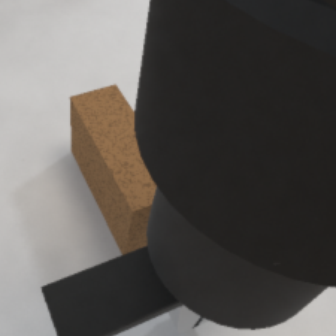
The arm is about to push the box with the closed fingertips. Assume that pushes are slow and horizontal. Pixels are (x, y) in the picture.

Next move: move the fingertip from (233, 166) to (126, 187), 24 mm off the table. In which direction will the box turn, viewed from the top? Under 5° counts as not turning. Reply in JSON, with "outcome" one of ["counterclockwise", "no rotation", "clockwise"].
{"outcome": "clockwise"}

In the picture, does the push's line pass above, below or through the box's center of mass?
Below it

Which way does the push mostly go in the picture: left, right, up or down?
left
